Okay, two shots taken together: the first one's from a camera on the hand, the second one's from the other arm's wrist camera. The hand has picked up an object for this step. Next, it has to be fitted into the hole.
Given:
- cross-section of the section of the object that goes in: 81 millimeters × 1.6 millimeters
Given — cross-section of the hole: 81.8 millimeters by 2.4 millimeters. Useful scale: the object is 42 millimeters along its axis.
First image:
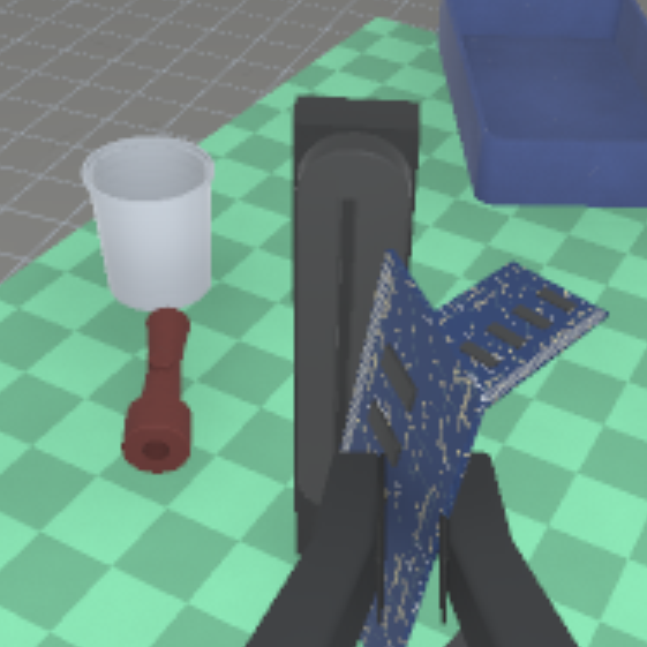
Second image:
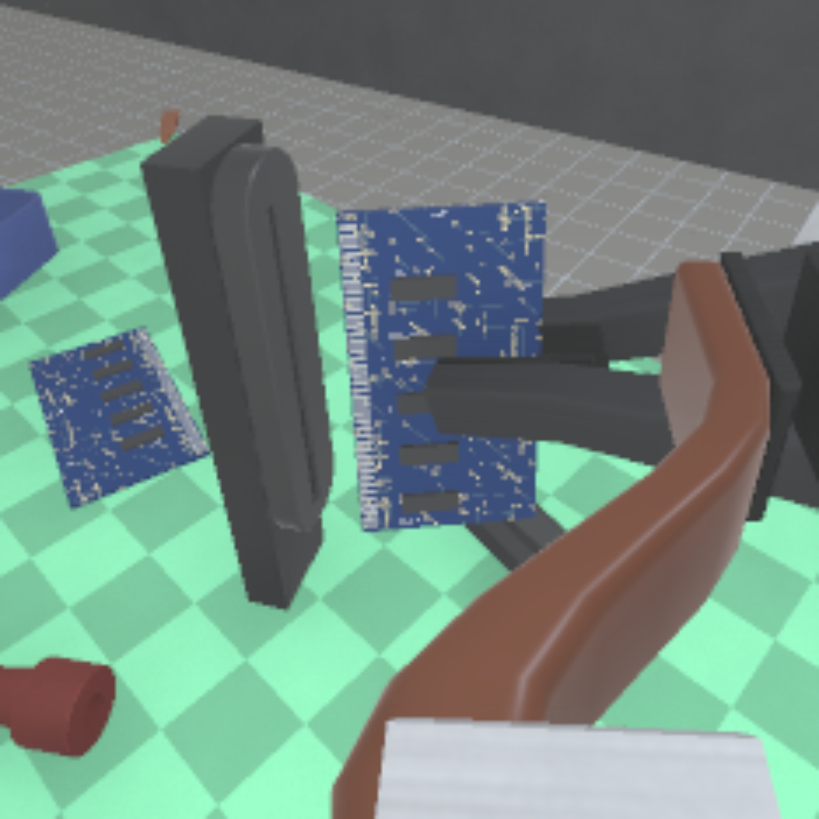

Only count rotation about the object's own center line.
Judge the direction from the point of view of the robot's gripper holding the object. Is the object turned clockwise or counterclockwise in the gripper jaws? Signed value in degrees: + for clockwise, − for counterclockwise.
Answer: 12.9
